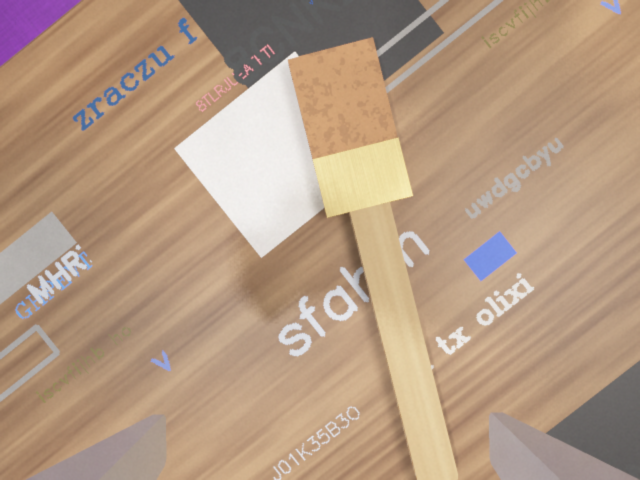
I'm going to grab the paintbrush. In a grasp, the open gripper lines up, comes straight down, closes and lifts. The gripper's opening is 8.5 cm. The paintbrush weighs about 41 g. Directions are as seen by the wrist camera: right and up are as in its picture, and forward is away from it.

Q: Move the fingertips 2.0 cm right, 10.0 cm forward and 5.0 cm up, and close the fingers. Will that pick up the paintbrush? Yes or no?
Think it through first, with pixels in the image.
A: Open fingertips: (274, 244) and (465, 242)
Their height above the table: 0.8 cm
Way in: clear.
The fingers overlap it by 0.4 cm from their tips.
Width at the pads: 2.1 cm
Once gripped, the pads press on it head-on.
Weight: about 41 g
Center of mass: (374, 231), 0.5 cm horizontally from the middle of where it's gripped
The pads can hold that.
Answer: Yes
